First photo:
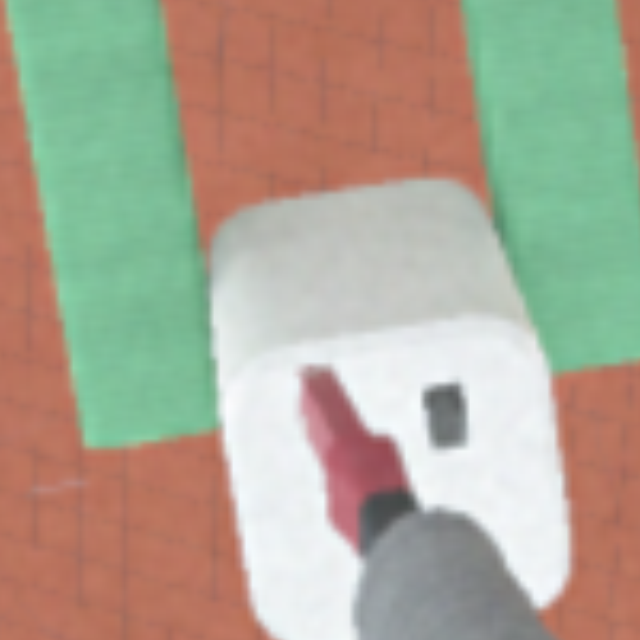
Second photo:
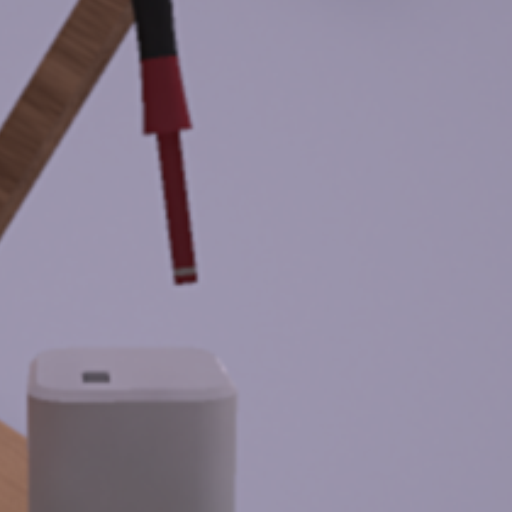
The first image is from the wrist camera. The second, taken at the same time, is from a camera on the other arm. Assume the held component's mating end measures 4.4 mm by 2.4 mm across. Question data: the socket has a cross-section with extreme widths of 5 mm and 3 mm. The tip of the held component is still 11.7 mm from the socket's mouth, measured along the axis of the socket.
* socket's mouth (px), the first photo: (446, 417)
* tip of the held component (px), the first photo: (314, 395)
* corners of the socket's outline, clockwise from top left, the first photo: (420, 387), (463, 380), (472, 446), (430, 453)
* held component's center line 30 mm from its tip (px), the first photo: (421, 587)
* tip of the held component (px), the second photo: (185, 281)
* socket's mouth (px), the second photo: (95, 377)
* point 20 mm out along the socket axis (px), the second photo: (95, 193)
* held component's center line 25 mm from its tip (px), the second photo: (155, 28)
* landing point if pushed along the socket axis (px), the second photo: (184, 394)
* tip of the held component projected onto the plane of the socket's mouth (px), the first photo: (303, 332)
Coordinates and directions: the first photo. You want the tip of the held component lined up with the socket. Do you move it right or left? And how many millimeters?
right, 8 mm
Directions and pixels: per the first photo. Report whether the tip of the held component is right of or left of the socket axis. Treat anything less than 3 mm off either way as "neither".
left
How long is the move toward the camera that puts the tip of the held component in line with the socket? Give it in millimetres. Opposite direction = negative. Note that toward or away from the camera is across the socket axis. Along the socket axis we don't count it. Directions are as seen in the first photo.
-9
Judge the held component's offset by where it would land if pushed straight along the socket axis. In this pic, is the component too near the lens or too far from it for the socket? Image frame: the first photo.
Too near
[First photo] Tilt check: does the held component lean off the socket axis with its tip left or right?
left
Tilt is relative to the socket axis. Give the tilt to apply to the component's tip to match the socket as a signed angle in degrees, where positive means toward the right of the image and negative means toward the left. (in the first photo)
+7°
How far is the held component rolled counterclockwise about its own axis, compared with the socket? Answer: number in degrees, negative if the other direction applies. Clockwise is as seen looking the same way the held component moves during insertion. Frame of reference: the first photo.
-5
